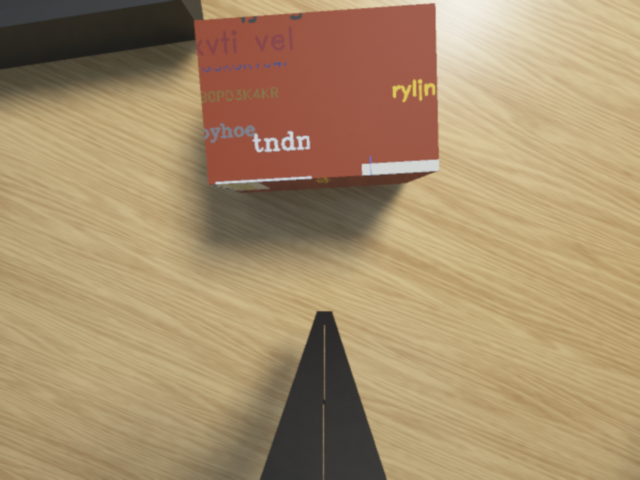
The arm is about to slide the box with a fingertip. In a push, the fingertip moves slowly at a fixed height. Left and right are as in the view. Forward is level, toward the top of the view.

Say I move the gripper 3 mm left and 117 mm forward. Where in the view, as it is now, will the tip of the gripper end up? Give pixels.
(317, 91)

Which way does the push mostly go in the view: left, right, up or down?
up

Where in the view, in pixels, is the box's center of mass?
(319, 116)

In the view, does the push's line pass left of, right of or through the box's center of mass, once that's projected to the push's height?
Through it

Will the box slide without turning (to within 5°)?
Yes

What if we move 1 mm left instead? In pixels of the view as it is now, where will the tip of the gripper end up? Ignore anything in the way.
(323, 320)

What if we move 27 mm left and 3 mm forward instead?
(273, 314)
